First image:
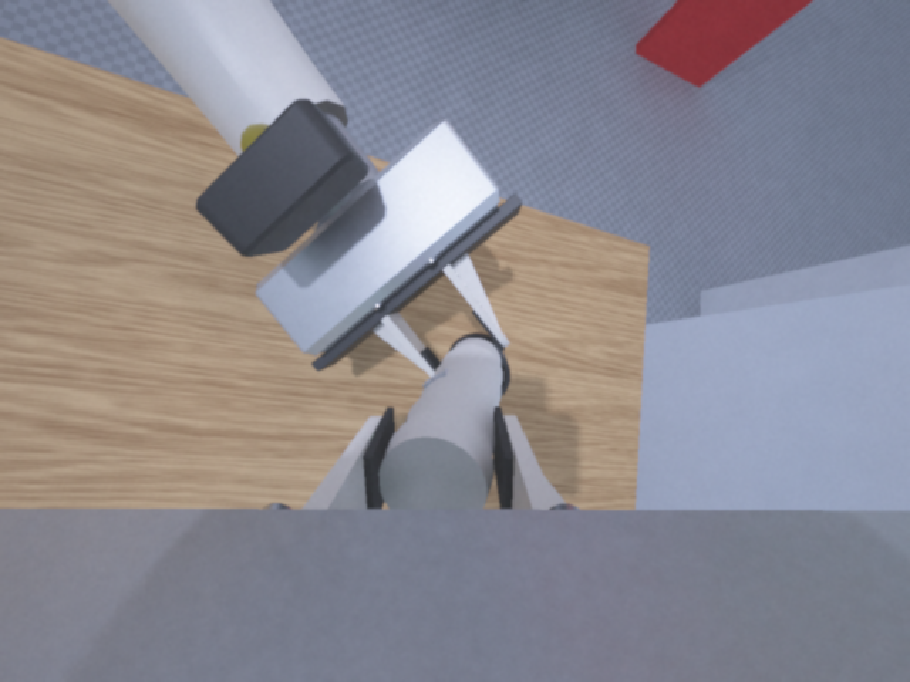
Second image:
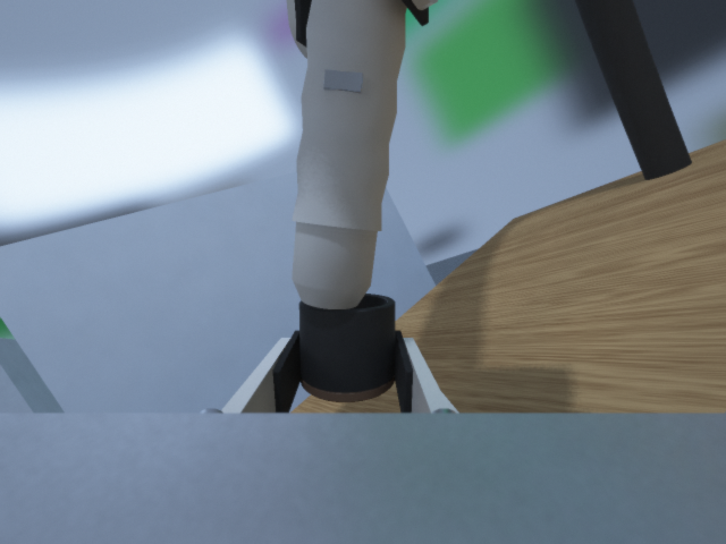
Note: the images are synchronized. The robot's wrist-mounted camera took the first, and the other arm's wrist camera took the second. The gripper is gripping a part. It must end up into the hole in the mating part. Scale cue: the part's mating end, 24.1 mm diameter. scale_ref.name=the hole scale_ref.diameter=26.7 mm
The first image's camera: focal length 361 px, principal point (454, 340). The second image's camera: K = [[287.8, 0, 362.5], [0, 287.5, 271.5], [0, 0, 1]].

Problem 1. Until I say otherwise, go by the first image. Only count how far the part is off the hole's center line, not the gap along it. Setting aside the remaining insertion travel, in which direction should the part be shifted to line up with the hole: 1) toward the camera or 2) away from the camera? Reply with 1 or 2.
2
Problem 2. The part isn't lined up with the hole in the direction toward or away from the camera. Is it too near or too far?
Too near
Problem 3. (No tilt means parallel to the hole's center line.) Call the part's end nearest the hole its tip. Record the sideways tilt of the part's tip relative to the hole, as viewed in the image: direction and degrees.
Right, 8°
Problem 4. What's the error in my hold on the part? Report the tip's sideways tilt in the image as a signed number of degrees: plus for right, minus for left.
8°
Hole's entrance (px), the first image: (477, 376)
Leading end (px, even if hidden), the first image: (476, 359)
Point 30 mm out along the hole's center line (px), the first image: (480, 401)
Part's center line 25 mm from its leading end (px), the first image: (470, 377)
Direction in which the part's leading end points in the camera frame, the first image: [0.16, -0.24, 0.96]
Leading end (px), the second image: (329, 300)
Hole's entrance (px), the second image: (347, 300)
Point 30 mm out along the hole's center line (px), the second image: (347, 210)
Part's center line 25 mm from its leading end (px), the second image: (338, 219)
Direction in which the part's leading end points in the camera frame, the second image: [-0.12, 0.98, 0.17]
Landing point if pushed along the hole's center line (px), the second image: (329, 304)
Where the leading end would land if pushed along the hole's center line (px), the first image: (476, 358)
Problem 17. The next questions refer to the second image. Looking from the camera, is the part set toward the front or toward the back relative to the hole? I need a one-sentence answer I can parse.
It is set toward the front.
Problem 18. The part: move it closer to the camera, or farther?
Farther
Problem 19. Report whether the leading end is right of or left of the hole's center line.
Left
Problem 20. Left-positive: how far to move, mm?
-5.7 mm
